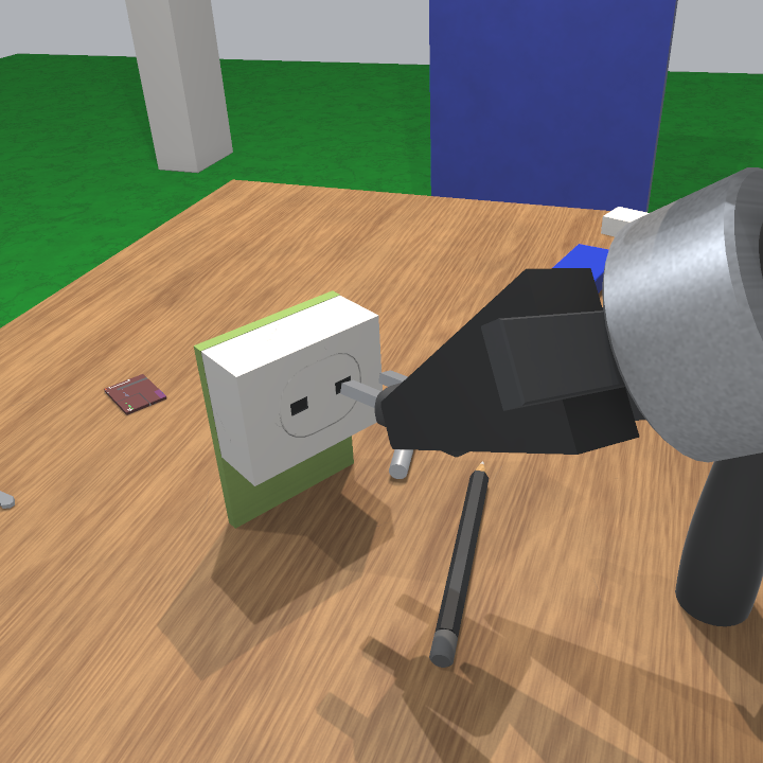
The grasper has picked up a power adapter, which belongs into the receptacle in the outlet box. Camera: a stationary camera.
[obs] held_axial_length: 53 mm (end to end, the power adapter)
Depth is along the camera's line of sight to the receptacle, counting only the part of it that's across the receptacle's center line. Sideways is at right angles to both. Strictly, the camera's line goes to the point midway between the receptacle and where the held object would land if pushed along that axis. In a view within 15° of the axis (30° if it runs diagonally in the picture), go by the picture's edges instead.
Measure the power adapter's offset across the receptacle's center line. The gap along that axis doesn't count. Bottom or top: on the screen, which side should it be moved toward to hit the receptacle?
bottom

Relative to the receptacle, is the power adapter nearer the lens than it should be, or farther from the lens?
Nearer

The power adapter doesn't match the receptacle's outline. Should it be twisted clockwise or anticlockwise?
anticlockwise

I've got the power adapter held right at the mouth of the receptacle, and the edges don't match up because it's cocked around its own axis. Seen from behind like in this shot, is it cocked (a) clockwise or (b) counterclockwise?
a

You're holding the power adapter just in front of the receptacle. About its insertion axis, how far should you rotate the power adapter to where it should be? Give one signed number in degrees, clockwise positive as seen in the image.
-18°

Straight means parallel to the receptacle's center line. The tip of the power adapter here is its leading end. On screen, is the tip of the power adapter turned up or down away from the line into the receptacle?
down

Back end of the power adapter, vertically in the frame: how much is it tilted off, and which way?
8°, up

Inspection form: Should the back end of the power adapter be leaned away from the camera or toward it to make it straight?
The back end should be leaned 8° toward the camera.

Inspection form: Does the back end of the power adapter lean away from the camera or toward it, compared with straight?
The back end leans 8° away from the camera.

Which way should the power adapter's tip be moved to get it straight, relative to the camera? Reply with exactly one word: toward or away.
away
